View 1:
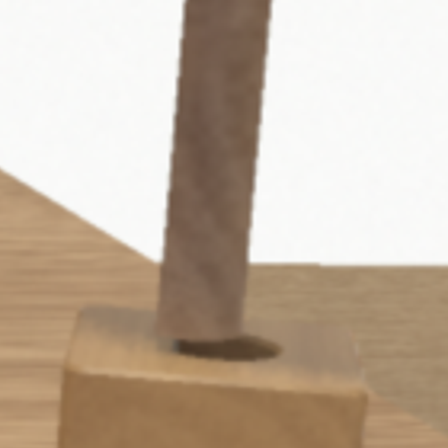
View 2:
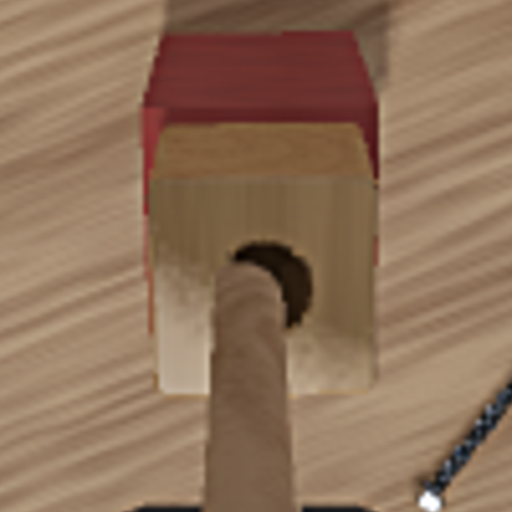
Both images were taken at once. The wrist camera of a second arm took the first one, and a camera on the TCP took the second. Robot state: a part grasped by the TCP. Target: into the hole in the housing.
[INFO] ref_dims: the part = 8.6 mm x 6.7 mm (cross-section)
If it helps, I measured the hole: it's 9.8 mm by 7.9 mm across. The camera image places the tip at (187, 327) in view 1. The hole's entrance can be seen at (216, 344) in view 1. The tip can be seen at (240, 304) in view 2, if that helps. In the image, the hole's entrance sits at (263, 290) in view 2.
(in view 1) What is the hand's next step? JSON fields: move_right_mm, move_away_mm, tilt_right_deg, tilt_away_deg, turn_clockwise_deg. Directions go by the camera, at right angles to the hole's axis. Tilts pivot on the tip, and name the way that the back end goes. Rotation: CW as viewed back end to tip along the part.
{"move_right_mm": 2.4, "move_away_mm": 1.0, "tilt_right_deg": 0, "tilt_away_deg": 0, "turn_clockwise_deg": -1}
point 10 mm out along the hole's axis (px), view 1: (227, 219)
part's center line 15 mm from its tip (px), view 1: (204, 137)
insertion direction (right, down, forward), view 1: [-0.09, 0.98, 0.20]
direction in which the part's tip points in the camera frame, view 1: [-0.09, 0.98, 0.20]
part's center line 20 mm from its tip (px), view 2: (239, 370)
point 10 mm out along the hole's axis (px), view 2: (264, 320)
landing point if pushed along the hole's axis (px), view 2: (240, 300)
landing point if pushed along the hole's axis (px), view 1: (186, 345)
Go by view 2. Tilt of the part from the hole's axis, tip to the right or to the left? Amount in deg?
0°
